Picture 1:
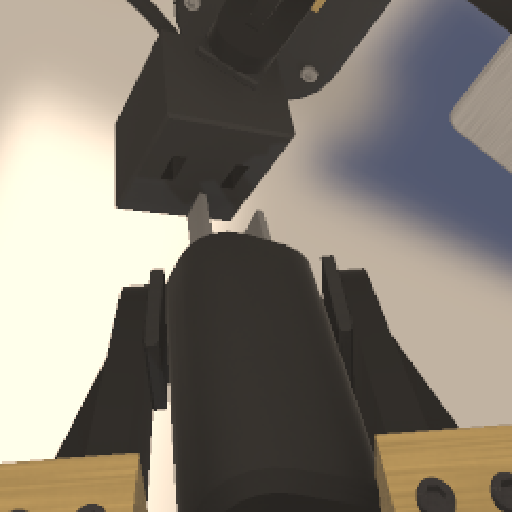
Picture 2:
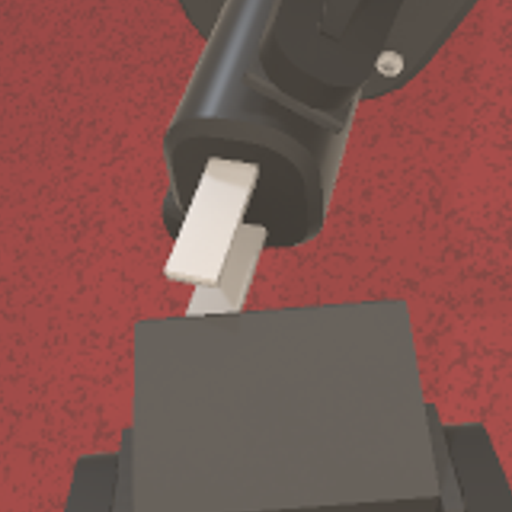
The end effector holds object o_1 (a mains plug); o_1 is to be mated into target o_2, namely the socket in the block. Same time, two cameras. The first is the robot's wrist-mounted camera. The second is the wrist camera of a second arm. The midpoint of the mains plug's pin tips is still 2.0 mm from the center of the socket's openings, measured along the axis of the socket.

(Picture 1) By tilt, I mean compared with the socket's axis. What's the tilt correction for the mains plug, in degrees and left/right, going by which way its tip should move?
1.8° right
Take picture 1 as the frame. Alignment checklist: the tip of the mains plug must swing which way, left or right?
right
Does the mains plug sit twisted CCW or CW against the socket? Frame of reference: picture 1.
It sits twisted 3.2° CW.
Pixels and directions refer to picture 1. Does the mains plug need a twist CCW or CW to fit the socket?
It needs a 3.2° twist CCW.
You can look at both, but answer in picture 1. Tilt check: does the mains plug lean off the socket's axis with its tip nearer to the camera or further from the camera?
Further
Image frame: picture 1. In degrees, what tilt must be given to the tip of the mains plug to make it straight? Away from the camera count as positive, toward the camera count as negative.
-20.5°
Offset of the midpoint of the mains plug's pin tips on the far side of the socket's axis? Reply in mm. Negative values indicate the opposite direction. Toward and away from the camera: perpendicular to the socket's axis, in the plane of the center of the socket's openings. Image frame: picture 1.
12
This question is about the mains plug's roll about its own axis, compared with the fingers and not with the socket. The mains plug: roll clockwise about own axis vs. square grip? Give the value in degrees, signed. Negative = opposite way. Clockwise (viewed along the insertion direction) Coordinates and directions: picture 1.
28.0
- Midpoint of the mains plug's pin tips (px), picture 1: (225, 212)
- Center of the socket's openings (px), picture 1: (204, 172)
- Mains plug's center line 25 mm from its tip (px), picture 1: (243, 308)
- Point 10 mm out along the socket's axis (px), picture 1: (209, 219)
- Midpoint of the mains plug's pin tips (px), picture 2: (197, 313)
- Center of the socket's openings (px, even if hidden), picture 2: (280, 350)
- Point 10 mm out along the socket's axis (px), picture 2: (273, 276)
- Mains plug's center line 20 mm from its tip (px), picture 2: (244, 183)
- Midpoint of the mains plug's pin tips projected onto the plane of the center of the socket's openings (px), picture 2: (197, 329)
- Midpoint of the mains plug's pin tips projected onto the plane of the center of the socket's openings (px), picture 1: (224, 203)
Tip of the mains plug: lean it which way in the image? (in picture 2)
Right
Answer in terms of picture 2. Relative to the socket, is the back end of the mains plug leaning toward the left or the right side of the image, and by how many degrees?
Toward the right side, 19.3 degrees
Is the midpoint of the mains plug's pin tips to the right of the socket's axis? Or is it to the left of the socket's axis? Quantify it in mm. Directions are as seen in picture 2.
Left, 10 mm
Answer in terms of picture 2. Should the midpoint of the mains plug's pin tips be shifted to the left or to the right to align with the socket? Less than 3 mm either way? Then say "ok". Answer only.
Right
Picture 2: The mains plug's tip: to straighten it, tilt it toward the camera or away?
Away, by 7.1°.
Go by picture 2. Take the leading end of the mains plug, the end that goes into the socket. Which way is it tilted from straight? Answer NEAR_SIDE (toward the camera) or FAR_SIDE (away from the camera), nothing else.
NEAR_SIDE
